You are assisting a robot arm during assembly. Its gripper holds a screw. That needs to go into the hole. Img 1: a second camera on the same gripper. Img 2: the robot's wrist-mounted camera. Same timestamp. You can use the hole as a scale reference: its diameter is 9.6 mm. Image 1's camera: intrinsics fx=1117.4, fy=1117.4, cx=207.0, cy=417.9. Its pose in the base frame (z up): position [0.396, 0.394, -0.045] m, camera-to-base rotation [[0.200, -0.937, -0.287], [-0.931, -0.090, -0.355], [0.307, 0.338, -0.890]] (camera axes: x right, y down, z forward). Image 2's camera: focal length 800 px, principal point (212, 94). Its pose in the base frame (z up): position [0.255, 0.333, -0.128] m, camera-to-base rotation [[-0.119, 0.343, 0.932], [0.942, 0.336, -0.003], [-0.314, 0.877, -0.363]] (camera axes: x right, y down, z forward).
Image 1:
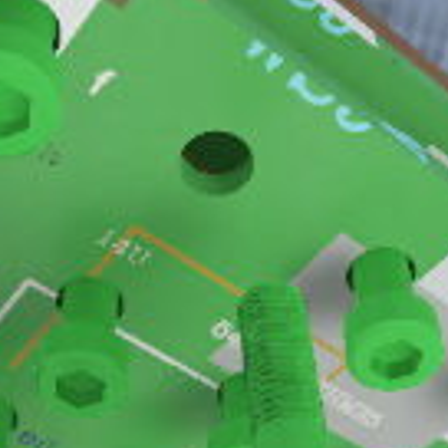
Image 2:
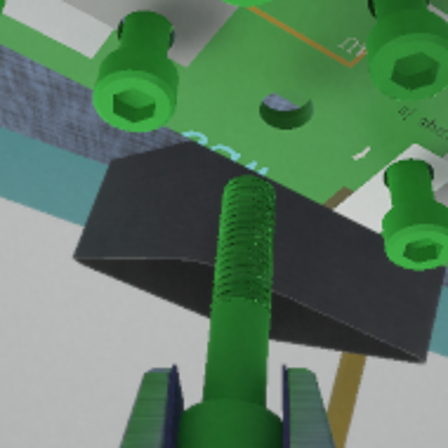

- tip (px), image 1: (271, 306)
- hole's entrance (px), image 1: (216, 164)
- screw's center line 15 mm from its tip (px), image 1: (283, 397)
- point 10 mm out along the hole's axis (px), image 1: (216, 210)
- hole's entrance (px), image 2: (286, 110)
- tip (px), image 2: (249, 192)
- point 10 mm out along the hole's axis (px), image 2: (288, 150)
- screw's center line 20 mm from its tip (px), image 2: (241, 304)
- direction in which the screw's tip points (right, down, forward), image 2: [0.09, -0.66, 0.75]
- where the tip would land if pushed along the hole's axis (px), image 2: (250, 92)
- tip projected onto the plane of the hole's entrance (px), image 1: (264, 193)
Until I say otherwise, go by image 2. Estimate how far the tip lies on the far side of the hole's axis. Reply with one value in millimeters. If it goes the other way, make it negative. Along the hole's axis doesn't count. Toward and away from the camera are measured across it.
-4.2
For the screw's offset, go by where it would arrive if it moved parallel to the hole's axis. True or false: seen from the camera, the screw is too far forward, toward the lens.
True
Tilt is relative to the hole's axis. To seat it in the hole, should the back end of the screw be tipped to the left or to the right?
right
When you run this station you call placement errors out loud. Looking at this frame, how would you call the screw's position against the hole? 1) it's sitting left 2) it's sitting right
1
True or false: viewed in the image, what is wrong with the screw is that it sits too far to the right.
False
